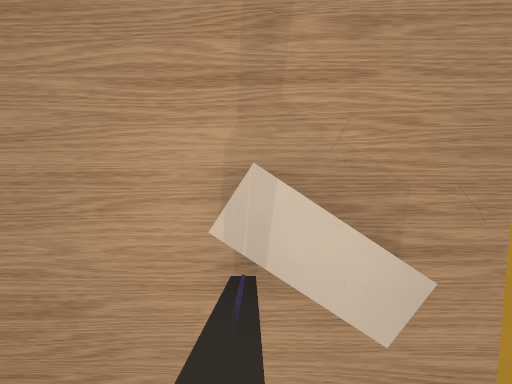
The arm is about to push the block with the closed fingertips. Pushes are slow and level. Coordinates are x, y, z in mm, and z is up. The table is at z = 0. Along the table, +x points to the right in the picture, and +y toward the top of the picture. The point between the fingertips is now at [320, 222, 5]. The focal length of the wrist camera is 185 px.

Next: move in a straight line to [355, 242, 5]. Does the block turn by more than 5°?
No
